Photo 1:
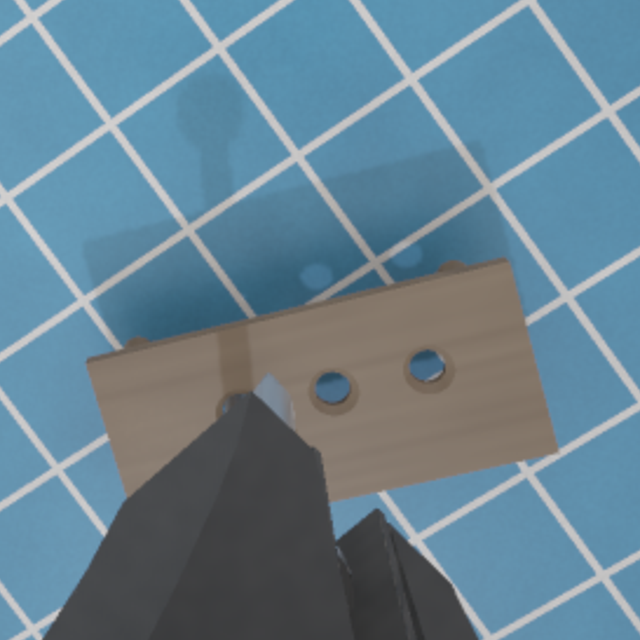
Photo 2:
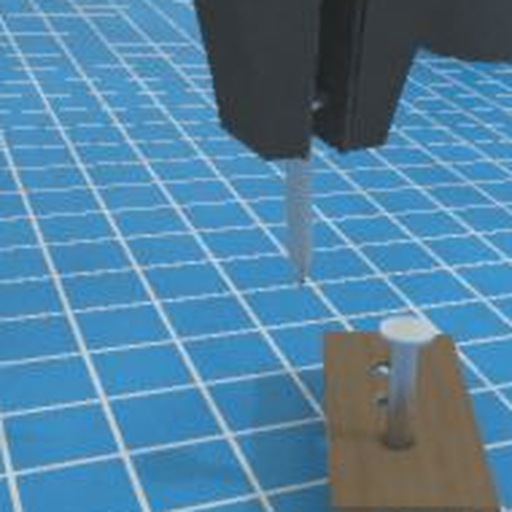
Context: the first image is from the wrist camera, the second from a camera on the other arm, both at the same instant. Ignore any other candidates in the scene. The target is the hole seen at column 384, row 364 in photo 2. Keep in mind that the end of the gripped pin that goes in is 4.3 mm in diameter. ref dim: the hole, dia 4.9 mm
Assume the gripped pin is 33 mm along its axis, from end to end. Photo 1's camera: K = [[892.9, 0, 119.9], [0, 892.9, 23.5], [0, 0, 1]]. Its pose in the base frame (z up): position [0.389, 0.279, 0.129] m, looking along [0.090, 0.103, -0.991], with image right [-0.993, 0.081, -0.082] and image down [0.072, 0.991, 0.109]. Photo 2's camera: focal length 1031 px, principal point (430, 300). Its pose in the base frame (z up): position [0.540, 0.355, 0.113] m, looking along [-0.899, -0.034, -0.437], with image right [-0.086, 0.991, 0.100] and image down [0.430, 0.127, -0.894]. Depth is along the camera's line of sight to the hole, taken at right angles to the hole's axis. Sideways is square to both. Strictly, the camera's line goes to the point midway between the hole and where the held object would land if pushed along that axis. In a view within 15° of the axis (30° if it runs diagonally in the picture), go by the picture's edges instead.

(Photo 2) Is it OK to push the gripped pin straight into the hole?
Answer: Not yet. Tilt the gripped pin's tail end 3° right and 2° farther from the camera, pivoting on its tip. Shift the gripped pin 16 mm right and 21 mm farther from the camera. Then guide it straight in.
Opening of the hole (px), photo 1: (429, 370)
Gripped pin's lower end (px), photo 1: (268, 375)
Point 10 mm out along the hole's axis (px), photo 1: (450, 409)
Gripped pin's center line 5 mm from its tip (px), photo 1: (270, 397)
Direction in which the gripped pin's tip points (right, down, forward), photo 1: [0.13, -0.07, 0.99]
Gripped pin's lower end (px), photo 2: (300, 288)
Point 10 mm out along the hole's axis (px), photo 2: (388, 320)
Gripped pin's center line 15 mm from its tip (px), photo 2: (299, 205)
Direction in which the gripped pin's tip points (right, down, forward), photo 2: [-0.05, 0.88, 0.47]
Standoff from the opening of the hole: 26 mm
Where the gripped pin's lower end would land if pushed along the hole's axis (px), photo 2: (293, 416)
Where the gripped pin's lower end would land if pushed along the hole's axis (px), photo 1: (253, 280)
